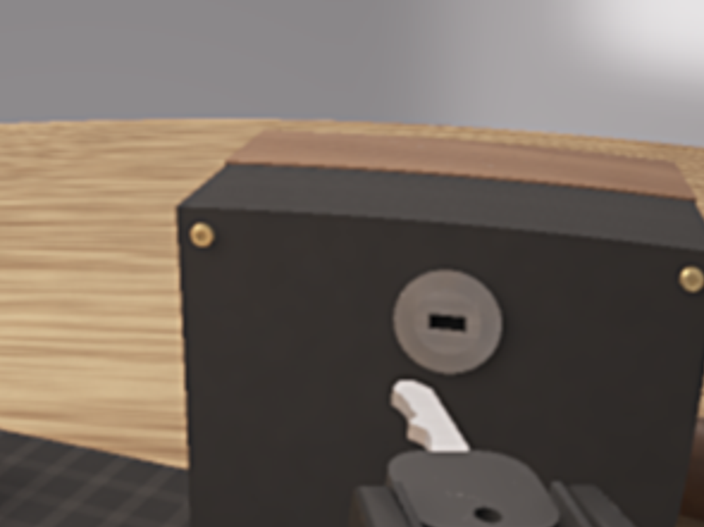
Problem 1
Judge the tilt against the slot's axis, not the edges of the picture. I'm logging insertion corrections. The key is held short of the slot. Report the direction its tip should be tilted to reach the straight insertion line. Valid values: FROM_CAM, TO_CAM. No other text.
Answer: TO_CAM
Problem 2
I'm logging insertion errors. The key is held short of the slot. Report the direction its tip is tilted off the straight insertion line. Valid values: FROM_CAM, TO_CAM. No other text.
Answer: FROM_CAM
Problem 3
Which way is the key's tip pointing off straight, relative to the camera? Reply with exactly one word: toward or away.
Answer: away
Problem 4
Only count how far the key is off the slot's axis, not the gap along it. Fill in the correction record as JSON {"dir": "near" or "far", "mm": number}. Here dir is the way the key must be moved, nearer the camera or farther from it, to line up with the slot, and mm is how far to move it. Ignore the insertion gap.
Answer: {"dir": "near", "mm": 2.8}
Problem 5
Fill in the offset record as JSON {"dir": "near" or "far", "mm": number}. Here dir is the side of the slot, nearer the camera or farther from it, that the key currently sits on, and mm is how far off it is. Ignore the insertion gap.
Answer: {"dir": "far", "mm": 2.8}
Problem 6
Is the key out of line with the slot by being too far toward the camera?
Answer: No
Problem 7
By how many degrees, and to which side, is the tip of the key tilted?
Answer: 22° to the left
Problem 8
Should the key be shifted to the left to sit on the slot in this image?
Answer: No
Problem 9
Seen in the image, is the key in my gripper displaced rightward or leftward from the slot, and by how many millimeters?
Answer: Leftward, 4.4 mm
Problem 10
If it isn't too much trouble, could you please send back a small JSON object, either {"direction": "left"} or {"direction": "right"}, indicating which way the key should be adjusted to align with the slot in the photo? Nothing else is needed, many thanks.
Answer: {"direction": "right"}
